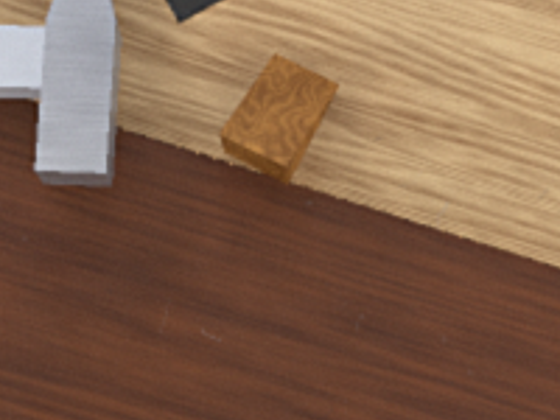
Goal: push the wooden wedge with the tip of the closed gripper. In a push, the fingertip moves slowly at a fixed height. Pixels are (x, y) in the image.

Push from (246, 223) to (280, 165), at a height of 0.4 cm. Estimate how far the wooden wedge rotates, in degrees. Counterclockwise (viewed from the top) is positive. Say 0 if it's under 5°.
24
